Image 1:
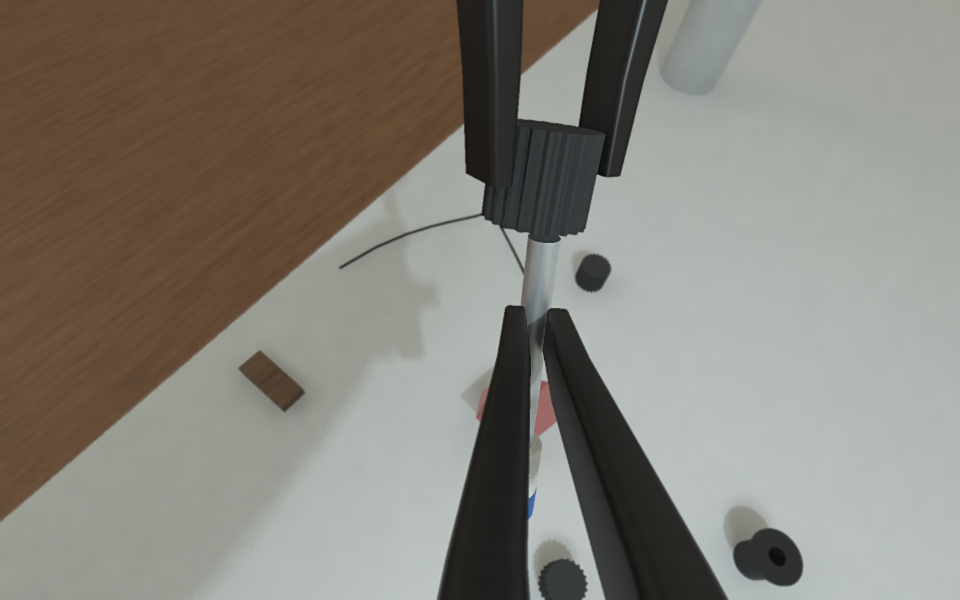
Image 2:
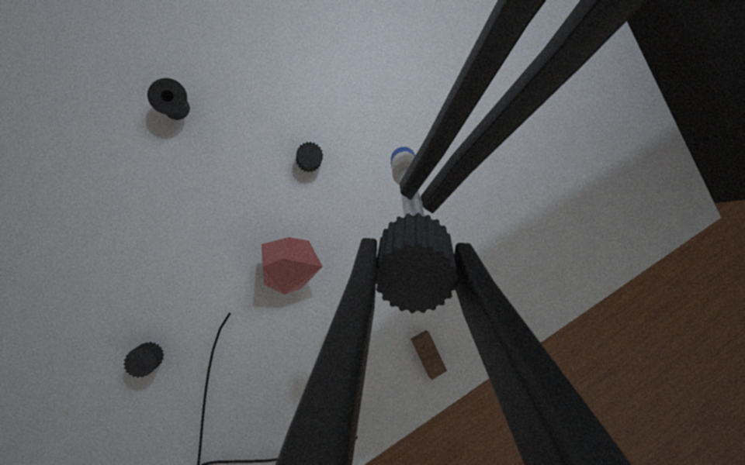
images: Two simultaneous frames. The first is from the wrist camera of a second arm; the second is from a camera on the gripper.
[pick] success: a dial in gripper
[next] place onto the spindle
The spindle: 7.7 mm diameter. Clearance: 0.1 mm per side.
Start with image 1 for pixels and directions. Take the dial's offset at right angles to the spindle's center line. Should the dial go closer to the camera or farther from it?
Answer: Closer
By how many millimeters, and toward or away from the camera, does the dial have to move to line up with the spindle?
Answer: 4.4 mm toward the camera.
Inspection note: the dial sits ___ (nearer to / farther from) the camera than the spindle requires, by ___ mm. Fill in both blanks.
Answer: Farther from, 4.4 mm
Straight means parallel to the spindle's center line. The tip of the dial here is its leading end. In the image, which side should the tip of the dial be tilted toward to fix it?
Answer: Right
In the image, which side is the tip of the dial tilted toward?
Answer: Left
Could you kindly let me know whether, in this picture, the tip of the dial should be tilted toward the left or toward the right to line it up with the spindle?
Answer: The tip should be tilted toward the right.
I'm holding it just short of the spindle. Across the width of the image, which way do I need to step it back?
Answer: To the right.
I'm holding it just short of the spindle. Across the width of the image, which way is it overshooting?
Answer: To the left.
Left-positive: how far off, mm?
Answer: 3.1 mm
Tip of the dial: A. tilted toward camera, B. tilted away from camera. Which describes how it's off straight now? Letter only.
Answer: A
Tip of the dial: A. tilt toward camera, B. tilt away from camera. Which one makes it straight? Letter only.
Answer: B
